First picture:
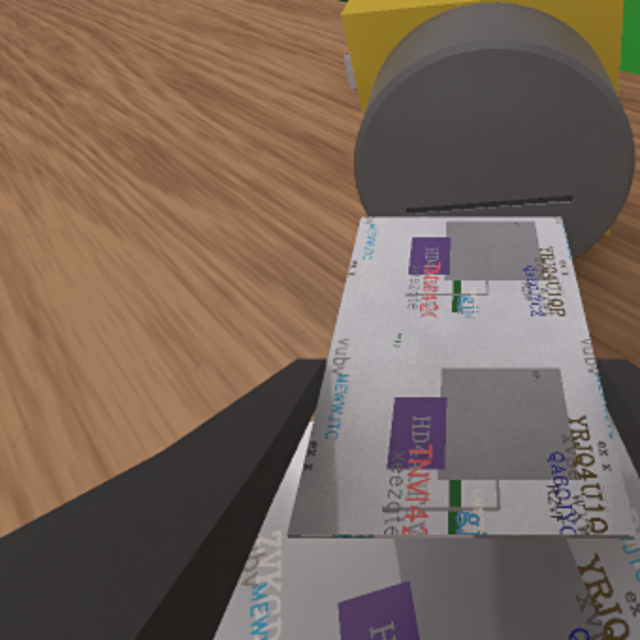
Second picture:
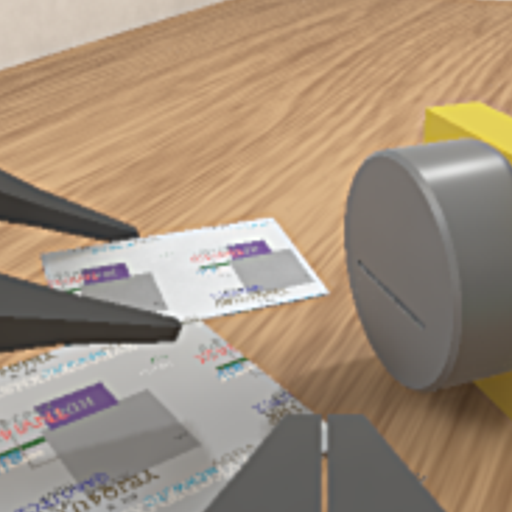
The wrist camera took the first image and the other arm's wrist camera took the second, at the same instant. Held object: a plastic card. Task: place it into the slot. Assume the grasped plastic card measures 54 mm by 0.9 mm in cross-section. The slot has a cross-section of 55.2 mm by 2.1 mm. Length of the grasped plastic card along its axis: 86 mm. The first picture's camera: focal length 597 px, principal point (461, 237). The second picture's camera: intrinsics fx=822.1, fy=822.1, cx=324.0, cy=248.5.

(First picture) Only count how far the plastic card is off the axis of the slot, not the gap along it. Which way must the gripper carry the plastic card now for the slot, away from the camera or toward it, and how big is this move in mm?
Away from the camera, 18.5 mm.
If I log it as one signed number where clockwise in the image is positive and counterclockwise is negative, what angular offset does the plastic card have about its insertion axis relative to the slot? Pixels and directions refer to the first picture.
6°
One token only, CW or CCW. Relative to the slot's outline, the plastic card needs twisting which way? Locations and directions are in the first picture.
CCW
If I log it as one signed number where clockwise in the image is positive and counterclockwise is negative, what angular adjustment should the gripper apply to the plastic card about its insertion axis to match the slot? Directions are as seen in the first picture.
-6°
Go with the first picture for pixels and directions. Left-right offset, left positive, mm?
8.3 mm
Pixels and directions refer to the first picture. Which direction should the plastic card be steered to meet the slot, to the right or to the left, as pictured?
It should be steered to the right.
